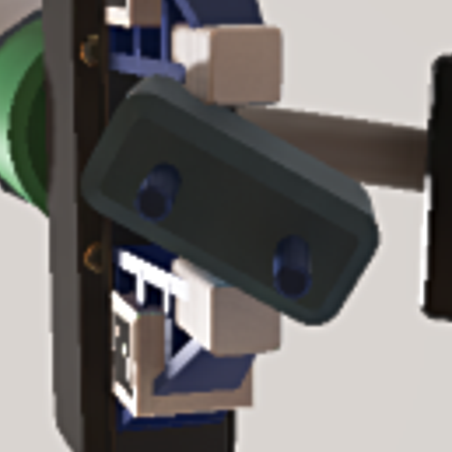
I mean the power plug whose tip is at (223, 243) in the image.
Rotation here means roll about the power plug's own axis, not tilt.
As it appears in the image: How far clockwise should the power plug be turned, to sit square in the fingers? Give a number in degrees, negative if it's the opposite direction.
-30
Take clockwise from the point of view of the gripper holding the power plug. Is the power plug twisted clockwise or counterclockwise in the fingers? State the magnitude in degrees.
30° counterclockwise
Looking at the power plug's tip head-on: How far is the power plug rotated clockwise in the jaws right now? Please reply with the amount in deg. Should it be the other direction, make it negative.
30
